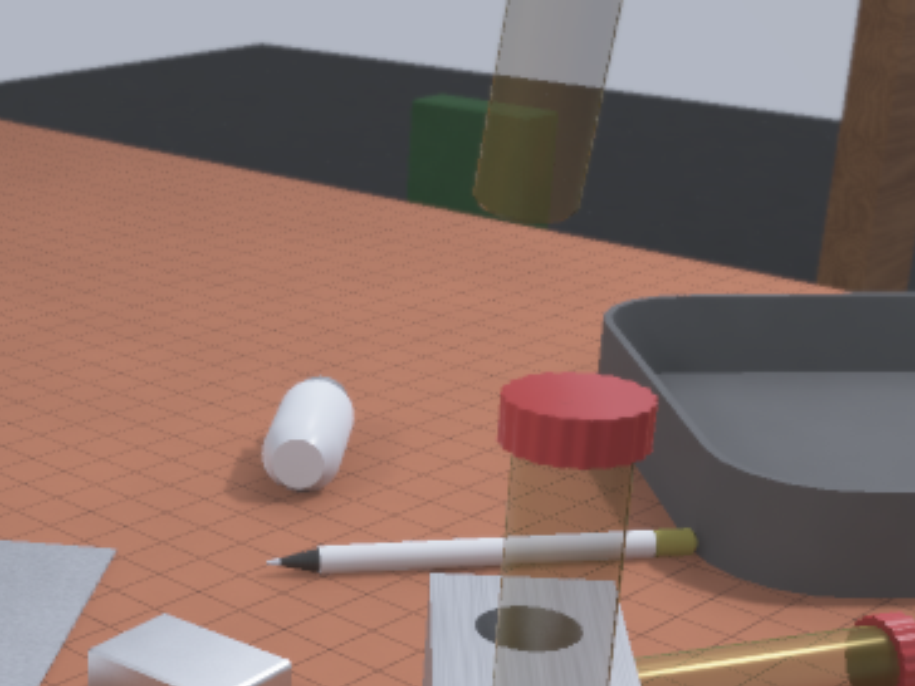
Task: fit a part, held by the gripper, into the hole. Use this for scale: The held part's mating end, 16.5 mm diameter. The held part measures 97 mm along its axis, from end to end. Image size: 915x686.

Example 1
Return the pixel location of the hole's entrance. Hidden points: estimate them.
[528, 628]

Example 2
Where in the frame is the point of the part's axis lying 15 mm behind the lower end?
[542, 111]

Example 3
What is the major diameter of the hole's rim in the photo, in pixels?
108

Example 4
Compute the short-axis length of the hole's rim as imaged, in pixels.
45

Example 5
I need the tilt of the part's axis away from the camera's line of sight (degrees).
67.9

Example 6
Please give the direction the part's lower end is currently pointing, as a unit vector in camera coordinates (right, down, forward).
[-0.05, 0.81, 0.58]

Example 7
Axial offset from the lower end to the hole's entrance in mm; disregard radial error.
68 mm

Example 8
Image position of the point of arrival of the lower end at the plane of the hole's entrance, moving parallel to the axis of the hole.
[493, 596]

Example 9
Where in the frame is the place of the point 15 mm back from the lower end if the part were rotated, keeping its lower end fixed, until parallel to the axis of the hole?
[533, 106]

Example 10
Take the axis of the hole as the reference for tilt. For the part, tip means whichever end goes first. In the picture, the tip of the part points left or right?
left

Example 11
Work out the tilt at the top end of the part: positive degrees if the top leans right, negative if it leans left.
+6.0°

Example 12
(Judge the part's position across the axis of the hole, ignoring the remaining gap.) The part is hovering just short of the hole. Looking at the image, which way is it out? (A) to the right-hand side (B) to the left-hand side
B

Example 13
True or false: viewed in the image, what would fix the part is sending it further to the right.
True

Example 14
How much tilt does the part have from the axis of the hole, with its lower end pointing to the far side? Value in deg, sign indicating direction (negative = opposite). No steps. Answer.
9.8

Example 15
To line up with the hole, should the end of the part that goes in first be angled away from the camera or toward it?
toward

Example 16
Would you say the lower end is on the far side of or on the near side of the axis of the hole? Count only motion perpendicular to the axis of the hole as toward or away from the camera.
far side

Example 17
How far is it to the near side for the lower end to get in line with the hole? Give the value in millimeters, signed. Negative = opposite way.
12
